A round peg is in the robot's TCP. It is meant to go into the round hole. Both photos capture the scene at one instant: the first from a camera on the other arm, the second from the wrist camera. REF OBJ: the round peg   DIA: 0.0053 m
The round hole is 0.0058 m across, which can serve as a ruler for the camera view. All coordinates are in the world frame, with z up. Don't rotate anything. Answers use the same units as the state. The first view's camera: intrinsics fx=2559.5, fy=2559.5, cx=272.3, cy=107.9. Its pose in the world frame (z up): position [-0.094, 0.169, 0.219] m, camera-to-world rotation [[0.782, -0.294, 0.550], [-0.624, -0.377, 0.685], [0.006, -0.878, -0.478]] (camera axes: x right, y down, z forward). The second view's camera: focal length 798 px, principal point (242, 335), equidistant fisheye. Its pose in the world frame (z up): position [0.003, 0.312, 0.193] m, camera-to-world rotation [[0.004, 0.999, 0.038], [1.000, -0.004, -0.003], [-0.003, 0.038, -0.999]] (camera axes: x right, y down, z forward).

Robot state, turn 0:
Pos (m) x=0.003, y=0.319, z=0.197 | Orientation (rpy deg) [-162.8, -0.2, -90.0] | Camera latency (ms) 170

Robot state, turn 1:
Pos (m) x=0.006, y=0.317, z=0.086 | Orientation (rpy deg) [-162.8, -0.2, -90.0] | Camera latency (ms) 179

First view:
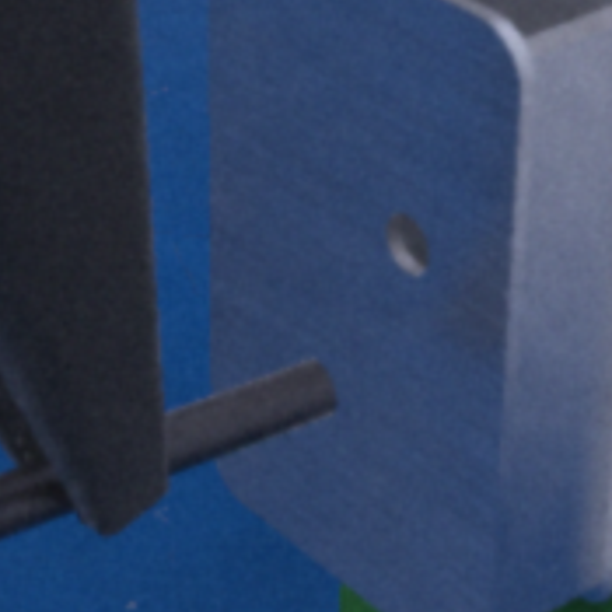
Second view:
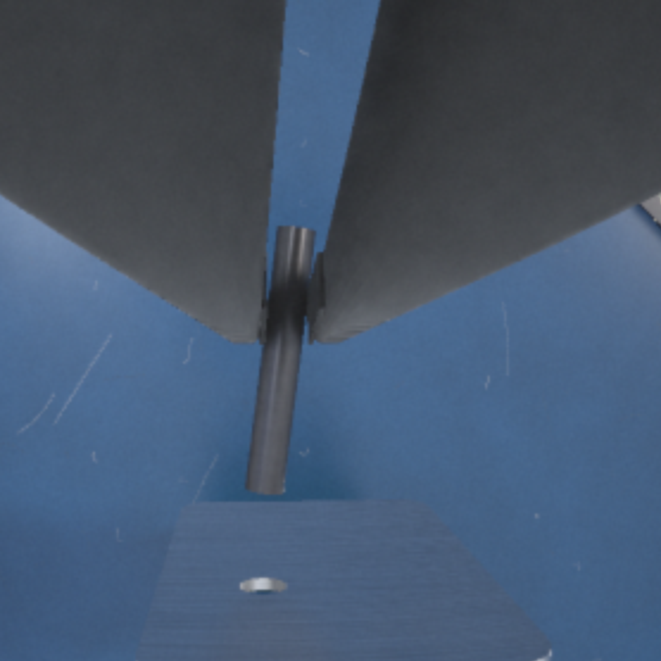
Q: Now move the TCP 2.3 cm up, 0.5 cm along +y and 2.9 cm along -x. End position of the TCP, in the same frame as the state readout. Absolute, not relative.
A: x=-0.023, y=0.322, z=0.109
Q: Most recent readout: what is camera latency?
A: 179 ms
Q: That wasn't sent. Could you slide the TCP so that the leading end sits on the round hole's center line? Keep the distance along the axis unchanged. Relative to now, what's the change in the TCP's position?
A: x=0.000, y=0.000, z=0.012
